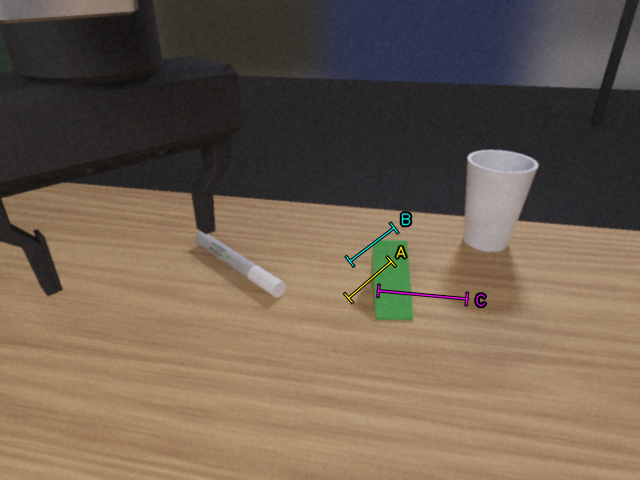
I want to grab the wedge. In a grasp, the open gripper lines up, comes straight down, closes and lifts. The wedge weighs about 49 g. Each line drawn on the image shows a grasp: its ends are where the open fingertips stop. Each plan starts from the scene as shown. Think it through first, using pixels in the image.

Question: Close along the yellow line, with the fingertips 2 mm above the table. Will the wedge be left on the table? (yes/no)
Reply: Open fingertips: [348, 298] and [391, 261]
Way in: clear.
The fingers overlap it by 42 mm from their tips.
They meet a corner or a slope.
That's too steep for friction to hold.
Answer: yes

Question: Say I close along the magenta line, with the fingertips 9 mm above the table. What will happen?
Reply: Open fingertips: [378, 290] and [466, 298]
Way in: a finger hits the wedge at [374, 272].
Answer: A finger hits the wedge on the way in.
